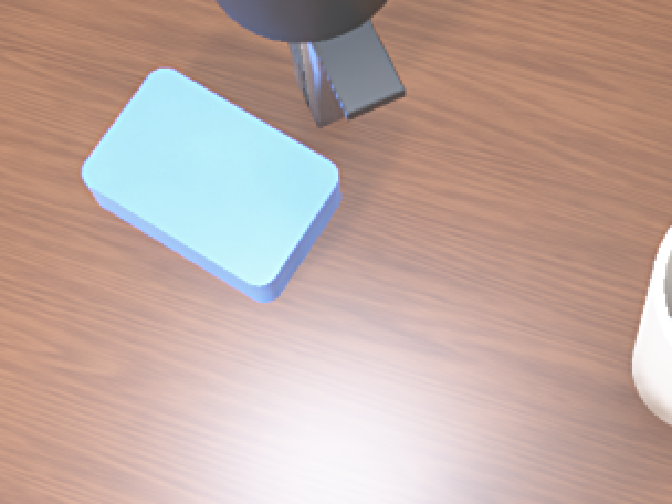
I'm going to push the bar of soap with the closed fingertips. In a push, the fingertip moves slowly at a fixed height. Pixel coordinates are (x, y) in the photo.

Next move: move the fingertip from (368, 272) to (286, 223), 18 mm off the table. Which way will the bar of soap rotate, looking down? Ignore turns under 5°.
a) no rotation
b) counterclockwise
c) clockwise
a
